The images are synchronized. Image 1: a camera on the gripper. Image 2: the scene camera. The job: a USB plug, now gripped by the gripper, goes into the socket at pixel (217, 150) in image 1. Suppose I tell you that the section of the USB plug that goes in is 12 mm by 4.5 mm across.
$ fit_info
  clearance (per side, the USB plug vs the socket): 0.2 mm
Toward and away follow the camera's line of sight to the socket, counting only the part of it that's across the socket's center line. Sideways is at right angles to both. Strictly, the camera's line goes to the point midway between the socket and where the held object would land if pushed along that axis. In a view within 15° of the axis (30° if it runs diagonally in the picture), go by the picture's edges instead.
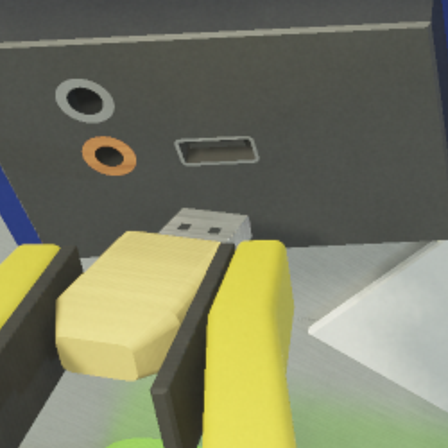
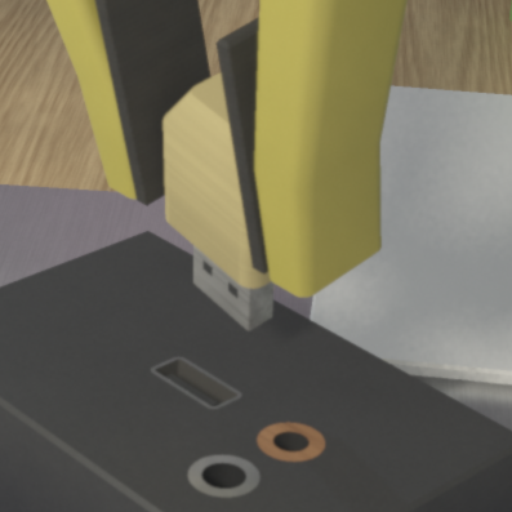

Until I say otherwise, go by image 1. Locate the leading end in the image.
(217, 222)
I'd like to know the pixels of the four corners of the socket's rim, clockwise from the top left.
(177, 142), (249, 138), (256, 159), (185, 163)
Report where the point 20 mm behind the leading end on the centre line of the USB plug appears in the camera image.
(155, 292)
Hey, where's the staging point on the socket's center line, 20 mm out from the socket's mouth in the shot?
(189, 234)
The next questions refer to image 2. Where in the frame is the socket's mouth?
(195, 382)
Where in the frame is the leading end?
(232, 300)
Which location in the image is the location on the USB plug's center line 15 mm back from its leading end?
(234, 222)
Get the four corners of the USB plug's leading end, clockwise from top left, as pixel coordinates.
(192, 283), (217, 268), (273, 317), (248, 332)
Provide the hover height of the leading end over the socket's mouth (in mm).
10.4
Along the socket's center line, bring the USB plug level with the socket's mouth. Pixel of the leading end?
(229, 364)
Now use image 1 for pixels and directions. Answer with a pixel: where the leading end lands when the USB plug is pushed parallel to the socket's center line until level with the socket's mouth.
(230, 180)
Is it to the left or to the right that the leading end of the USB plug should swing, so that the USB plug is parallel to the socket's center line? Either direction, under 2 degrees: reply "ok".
left
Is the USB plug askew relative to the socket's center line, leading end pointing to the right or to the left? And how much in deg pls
16 degrees right
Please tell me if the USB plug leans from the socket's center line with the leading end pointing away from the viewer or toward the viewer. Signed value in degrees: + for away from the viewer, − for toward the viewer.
+7
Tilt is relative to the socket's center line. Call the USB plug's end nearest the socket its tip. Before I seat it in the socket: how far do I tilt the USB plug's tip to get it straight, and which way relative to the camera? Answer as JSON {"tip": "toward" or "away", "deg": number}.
{"tip": "toward", "deg": 7}
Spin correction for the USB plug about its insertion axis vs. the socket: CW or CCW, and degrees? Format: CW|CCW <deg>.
CCW 2
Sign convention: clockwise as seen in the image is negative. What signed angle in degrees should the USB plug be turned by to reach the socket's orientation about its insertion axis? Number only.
2
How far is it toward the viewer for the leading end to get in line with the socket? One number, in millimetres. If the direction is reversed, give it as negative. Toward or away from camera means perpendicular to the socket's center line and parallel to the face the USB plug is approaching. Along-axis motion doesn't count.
+5.9
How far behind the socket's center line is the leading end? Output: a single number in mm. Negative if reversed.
+5.9
